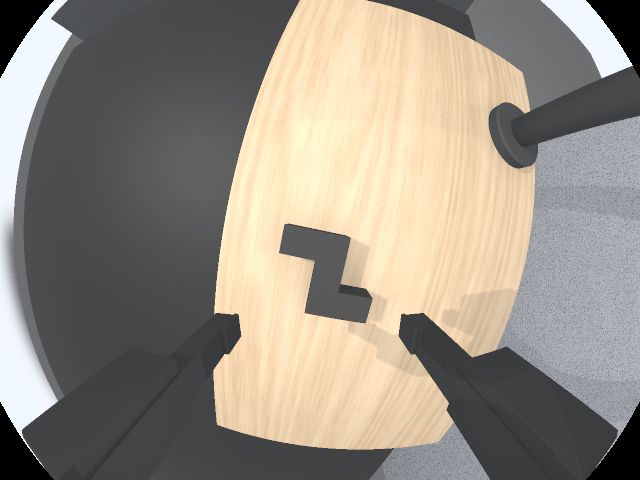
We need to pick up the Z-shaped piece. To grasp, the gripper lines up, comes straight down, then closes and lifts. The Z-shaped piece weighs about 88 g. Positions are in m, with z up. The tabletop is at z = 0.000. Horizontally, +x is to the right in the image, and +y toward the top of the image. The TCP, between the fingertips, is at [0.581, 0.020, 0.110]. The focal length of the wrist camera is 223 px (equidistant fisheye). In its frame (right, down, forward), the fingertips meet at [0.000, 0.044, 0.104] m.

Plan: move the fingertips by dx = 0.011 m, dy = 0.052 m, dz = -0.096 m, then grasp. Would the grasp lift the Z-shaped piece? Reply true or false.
false
